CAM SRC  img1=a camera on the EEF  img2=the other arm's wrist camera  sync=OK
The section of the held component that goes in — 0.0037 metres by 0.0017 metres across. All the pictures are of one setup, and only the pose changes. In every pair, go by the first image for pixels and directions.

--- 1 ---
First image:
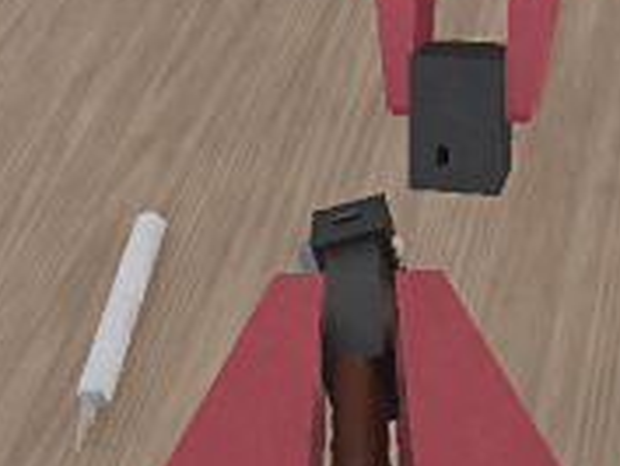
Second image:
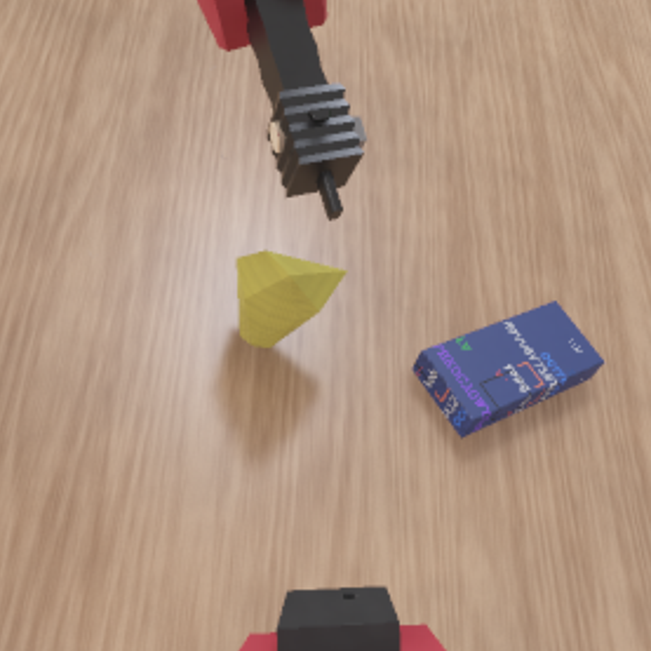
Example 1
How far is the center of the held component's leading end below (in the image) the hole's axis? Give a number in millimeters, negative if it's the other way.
-7.0

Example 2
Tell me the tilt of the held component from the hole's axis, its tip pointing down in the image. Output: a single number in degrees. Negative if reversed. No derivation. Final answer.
-3

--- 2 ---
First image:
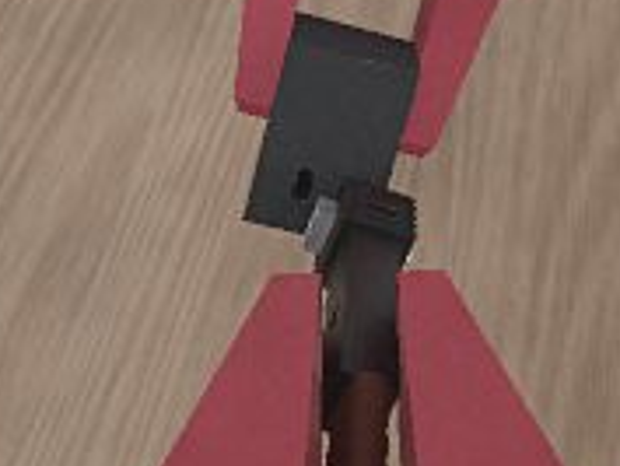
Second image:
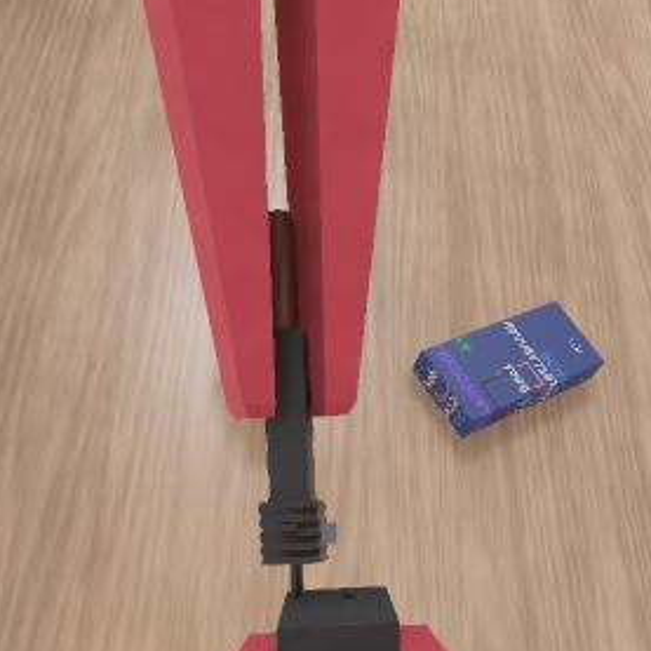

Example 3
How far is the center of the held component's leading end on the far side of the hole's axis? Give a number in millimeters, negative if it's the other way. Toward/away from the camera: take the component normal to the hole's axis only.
1.7

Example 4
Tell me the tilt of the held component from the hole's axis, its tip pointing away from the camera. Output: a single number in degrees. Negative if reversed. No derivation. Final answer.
-6
